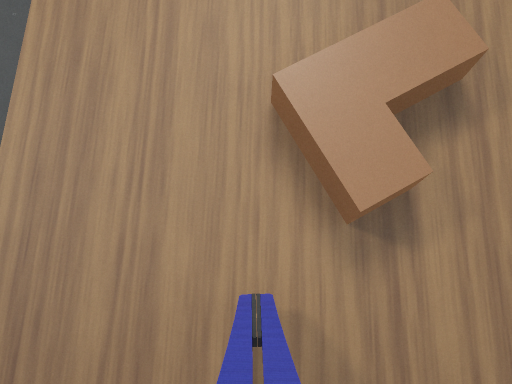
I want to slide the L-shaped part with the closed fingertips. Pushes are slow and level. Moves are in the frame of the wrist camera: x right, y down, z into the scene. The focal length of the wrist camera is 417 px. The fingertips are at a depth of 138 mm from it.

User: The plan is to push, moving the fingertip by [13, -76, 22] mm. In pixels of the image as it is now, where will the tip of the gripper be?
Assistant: [290, 83]

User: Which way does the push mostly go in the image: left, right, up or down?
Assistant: up

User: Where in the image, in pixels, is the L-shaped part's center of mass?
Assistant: [371, 100]

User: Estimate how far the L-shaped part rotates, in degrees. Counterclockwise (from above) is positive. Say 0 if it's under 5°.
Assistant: -17
